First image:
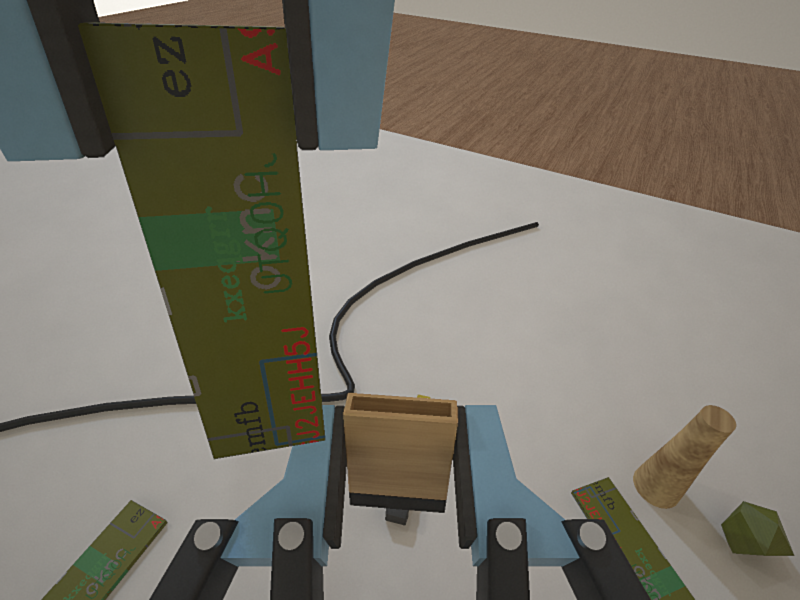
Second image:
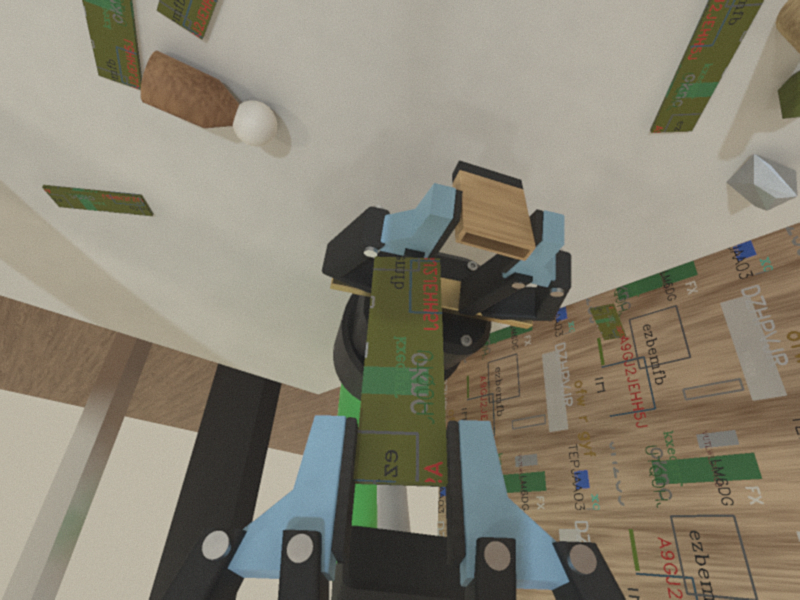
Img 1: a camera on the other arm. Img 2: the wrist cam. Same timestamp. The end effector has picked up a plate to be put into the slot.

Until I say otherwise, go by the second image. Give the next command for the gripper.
Twist the plate 18° clockwise, as seen from its back end. Shift the plate 27 mm to the right and 2 mm nearer to the camera. Then push it straight in.
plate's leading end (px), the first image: (271,444)
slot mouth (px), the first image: (401,406)
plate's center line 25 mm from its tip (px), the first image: (250,338)
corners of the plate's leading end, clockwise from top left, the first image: (215,448), (324,430), (325,441), (213,460)
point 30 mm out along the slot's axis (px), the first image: (405,286)
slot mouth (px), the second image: (495,245)
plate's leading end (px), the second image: (407,260)
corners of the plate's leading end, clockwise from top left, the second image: (374,256), (440,258), (439,264), (375,262)
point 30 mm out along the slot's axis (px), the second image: (506,327)
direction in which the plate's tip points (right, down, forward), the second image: [0.03, -0.77, 0.64]
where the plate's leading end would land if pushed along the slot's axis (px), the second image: (407,255)
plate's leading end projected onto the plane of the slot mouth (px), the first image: (272,451)
